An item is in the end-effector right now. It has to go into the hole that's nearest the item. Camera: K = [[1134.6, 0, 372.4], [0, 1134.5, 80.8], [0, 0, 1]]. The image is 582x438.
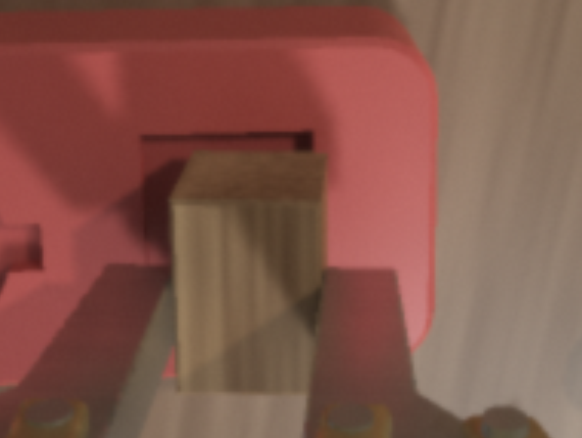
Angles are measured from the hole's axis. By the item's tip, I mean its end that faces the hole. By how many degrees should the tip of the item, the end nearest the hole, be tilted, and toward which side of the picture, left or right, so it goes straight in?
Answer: 6° to the left

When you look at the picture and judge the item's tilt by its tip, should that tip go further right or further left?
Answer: The tip should go further left.

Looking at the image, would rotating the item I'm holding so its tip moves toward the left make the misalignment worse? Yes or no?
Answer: No

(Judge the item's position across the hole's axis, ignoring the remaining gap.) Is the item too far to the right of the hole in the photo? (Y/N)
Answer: Y
